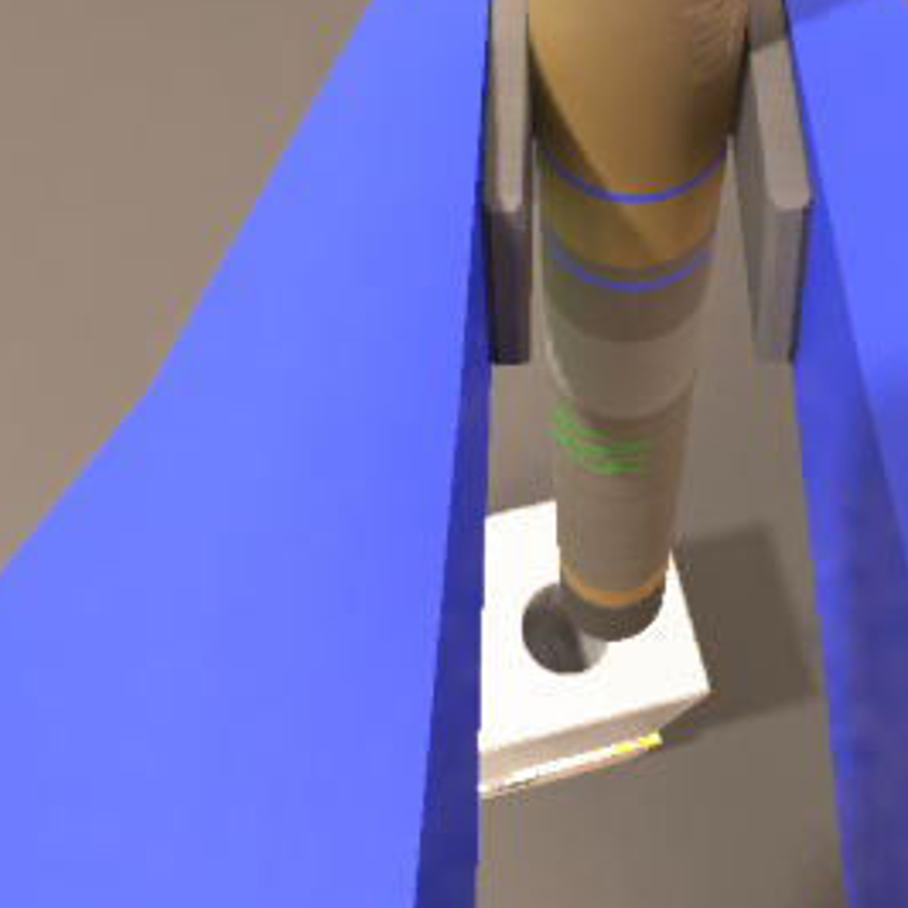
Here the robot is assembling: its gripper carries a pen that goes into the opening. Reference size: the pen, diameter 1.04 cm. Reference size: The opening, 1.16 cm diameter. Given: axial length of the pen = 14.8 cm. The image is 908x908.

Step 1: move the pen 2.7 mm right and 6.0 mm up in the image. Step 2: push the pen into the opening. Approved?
Not yet. Swing the pen's rear end 8° right and 4° down in the image, pivoting on its leading end. Then make that move, and guide it straight in.
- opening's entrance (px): (567, 627)
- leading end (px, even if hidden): (612, 590)
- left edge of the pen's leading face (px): (570, 590)
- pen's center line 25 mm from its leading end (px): (615, 516)
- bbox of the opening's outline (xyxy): [522, 581, 611, 674]
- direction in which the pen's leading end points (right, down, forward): [0.00, 0.50, 0.86]
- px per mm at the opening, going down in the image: 8.1
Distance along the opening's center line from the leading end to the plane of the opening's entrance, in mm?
Hard to tell when looking along the axis: roughly 42 to 67 mm. A side view would help.
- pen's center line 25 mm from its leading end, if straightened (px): (655, 535)
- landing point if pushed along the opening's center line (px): (545, 675)
